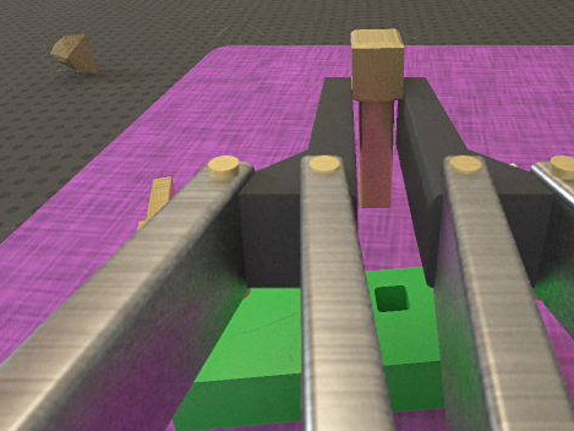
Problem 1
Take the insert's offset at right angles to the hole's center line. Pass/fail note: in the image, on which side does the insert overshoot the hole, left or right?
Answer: Left
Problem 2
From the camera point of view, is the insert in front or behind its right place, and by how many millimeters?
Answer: Behind, 4 mm
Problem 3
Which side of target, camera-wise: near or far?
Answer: Far.
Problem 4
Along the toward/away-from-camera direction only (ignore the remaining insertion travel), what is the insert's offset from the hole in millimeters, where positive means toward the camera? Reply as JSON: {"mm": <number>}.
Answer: {"mm": -4}
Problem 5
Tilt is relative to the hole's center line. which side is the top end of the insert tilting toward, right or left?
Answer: right
